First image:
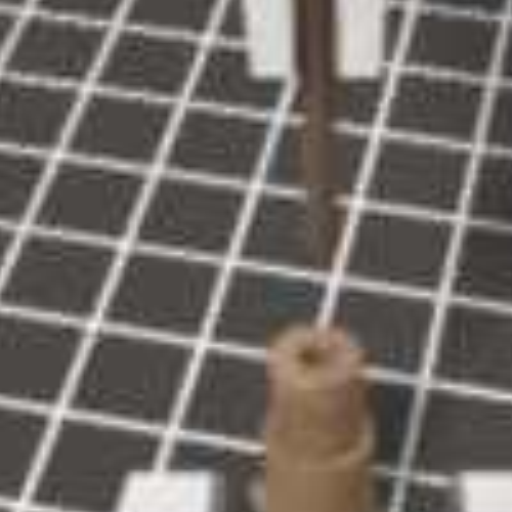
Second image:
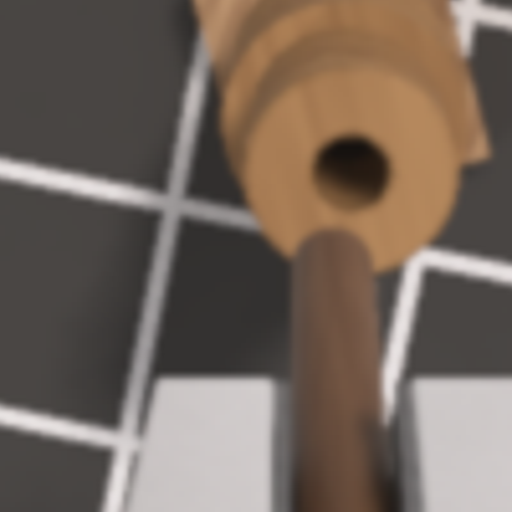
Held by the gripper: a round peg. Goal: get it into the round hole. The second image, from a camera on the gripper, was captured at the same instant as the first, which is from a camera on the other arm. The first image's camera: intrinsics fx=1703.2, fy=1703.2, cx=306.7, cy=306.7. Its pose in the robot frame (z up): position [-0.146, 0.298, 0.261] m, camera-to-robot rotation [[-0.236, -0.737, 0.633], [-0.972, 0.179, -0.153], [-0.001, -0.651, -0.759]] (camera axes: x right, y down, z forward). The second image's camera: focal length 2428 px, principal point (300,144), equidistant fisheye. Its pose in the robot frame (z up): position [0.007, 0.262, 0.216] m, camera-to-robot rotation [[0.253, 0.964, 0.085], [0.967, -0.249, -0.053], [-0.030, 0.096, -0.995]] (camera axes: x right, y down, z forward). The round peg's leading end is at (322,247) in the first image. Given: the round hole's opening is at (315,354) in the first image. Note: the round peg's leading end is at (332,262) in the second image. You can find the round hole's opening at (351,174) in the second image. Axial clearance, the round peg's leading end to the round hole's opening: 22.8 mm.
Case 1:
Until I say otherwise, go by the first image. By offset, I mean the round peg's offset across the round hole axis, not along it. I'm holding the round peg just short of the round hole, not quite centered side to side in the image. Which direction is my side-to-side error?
Rightward.
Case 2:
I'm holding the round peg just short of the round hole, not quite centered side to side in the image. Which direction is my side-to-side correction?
Leftward.
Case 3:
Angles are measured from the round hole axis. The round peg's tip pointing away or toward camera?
toward
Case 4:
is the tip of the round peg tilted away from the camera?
no
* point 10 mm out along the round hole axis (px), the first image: (313,309)
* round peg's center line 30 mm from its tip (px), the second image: (340,457)
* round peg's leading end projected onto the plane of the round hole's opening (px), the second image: (328,179)
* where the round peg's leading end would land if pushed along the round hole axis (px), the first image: (325,353)
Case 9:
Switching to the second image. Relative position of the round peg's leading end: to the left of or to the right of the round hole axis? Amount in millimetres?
left, 1.7 mm
